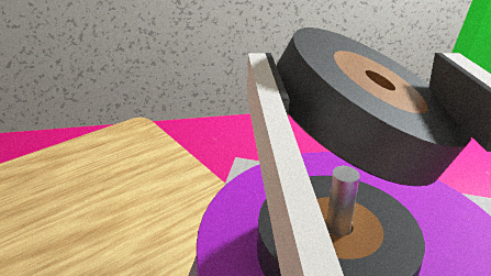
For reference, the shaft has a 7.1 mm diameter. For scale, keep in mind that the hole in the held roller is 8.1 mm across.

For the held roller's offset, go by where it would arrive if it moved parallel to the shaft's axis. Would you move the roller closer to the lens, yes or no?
No

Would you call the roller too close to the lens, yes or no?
Yes

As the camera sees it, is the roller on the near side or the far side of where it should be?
the near side

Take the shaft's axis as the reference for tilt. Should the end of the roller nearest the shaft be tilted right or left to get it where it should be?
right

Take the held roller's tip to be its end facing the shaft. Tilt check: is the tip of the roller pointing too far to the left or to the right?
left
